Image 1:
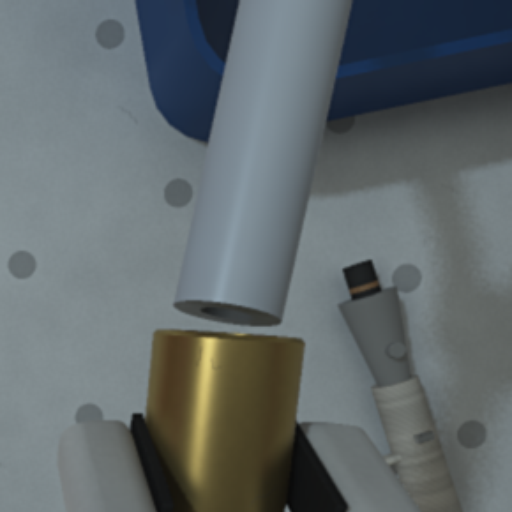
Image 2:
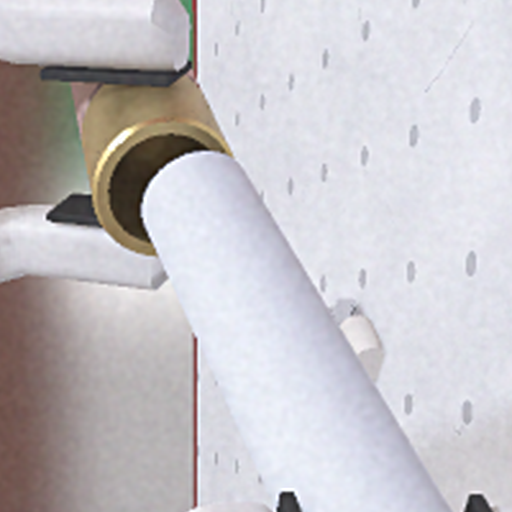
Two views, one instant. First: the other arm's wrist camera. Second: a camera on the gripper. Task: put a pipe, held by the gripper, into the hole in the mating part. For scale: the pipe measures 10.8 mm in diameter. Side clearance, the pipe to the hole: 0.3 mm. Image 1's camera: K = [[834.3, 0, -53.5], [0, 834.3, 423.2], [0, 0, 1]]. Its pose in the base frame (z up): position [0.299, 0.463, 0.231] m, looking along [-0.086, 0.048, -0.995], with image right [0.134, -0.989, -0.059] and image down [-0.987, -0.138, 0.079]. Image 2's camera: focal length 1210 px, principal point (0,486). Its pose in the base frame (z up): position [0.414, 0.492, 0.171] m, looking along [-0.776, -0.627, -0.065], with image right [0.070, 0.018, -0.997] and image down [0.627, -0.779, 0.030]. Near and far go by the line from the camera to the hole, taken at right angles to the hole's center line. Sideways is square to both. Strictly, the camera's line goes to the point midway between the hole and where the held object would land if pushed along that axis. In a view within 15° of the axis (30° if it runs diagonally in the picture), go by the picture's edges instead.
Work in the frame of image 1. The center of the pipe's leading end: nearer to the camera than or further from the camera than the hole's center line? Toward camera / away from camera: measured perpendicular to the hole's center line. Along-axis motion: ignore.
further
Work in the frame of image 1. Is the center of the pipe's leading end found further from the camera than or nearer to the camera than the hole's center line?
further
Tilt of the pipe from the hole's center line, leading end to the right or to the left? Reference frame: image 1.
left
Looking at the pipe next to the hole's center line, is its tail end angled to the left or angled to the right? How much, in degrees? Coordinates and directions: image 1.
right, 6.0°
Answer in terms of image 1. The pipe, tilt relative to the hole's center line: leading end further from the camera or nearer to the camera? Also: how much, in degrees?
nearer, 10.5°
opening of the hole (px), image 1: (227,333)
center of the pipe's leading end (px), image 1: (226,313)
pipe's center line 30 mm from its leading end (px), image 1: (289,28)
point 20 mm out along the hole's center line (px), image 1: (249,125)
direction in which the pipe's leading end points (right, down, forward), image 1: [-0.21, 0.98, 0.00]
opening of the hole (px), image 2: (165,190)
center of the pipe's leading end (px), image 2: (196,202)
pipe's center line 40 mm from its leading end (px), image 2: (343,479)
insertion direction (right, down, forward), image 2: [-0.01, -0.57, 0.82]
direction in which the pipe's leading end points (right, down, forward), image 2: [-0.16, -0.68, 0.72]
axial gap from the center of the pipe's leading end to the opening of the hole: 1.9 mm
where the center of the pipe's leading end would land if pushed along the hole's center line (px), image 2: (193,194)
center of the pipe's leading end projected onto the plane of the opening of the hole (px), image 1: (224,332)
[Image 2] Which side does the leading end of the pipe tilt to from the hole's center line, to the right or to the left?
left
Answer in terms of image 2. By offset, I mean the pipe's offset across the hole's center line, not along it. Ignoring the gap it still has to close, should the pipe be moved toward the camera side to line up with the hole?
Yes
